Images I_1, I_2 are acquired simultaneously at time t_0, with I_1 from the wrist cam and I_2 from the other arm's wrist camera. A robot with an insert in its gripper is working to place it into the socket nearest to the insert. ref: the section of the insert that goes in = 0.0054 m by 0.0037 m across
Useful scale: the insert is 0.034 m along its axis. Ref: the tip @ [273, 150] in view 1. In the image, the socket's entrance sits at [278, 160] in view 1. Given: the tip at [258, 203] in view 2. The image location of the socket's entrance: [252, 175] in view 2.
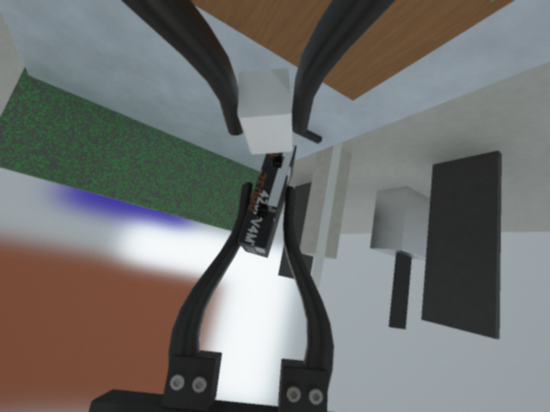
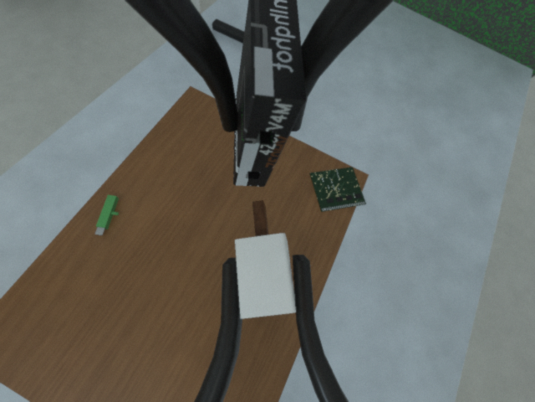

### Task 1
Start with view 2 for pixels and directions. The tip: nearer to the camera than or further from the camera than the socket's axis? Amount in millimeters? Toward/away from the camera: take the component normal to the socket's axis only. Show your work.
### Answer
View 2: tip at [258, 203], socket at [252, 175]
View 1: tip at [273, 150], socket at [278, 160]
Let g be the gap along the axis, d the offset away from view 2's camera, and s the offset to the right in view 2
s ≈ 1.9 mm
In view 2 it looks 9.1 mm out along the axis: 0.9 g + 0.43 d = 9.1
In view 1 it looks 4.0 mm out along the axis: 0.43 g + 0.9 d + 0.07 s = 4.0
Solving: g = 10.4 mm, d = -0.7 mm
Answer: Nearer, 0.7 mm
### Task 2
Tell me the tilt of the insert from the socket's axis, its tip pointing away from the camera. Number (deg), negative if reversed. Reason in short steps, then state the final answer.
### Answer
If it were straight, the insert would be seen about 71° from end-on
It's seen about 71° from end-on
Its rear end leans 71 - 71 = 0°
Answer: 0
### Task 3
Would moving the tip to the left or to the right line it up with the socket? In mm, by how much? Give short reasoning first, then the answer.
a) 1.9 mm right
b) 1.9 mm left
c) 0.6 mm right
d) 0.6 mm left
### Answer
Tip at [258, 203], socket at [252, 175]
Gap along the axis ≈ 10.4 mm
Pushed straight in, it lands at [258, 174]
Its miss has a component of 5.5 px to the right
Scale that way ≈ 2.88 px/mm
Offset = 5.5 / 2.88 = 1.9 mm
Answer: b
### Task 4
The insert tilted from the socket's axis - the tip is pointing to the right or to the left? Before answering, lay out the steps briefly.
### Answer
Tip at [258, 203]
30 mm back along its center line: [269, 298]
If it were straight, that would be at [260, 299]
The difference has a component of 8.4 px to the right
At about 3.38 px/mm, that's 8.4 / 3.38 = 2.5 mm
Its rear end leans asin(2.5 / 30) = 5° that way, so its tip points to the left
Answer: Left
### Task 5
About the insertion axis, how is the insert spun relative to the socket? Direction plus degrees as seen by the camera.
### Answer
CCW 18°
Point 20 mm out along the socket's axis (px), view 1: [278, 137]
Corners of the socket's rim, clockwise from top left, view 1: [275, 153], [284, 156], [281, 168], [271, 165]
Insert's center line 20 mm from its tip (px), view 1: [268, 121]
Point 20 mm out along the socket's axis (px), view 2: [253, 232]
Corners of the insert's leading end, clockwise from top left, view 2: [252, 201], [263, 199], [265, 205], [254, 206]
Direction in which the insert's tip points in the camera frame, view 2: [-0.11, -0.94, 0.33]
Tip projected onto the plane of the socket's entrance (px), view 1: [273, 161]
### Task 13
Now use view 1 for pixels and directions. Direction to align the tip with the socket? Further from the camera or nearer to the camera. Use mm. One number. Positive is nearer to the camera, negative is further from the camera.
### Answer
-0.5
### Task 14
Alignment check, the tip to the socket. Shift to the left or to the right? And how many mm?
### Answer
Right, 2.0 mm
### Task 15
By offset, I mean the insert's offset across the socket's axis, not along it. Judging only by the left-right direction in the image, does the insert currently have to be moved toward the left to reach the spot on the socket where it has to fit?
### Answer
No
